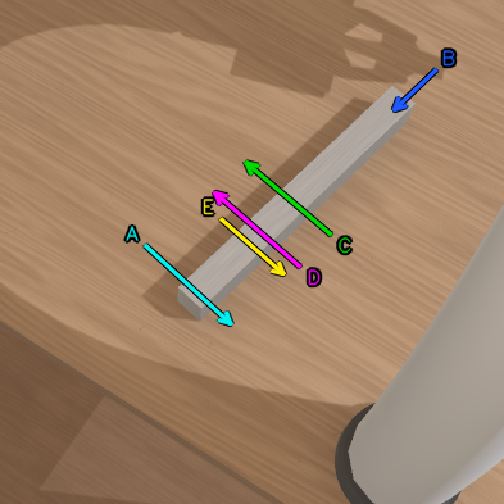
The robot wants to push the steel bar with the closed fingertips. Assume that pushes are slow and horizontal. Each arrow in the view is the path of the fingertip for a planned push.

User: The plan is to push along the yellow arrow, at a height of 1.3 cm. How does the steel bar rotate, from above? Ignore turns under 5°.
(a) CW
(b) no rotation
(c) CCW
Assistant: c
